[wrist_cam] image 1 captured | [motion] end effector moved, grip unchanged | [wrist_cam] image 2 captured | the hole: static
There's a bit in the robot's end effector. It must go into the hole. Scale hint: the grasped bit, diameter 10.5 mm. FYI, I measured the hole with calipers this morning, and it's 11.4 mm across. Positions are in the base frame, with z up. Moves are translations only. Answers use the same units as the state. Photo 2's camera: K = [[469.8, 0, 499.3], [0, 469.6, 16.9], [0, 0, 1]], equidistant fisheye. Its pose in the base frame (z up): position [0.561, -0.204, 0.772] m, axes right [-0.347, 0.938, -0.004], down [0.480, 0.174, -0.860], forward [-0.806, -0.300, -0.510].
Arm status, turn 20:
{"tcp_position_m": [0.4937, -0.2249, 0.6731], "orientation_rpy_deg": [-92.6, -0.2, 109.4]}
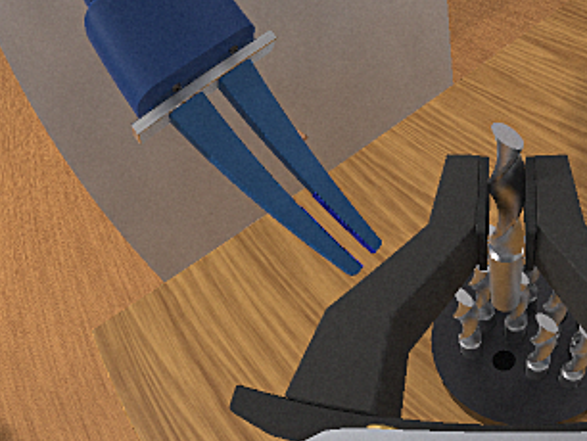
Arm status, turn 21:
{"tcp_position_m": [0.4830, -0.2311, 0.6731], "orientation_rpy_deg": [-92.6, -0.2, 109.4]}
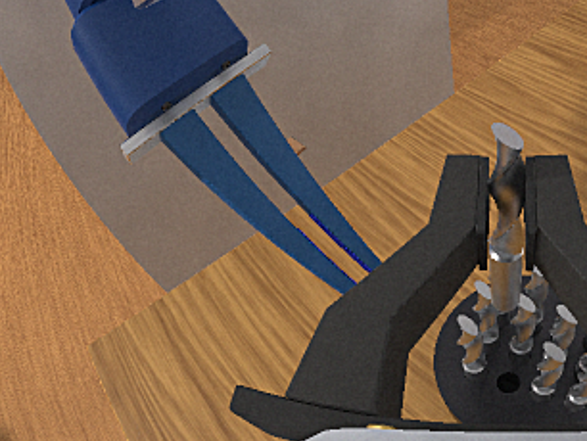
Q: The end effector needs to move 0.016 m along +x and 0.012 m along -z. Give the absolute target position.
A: [0.4990, -0.2311, 0.6611]
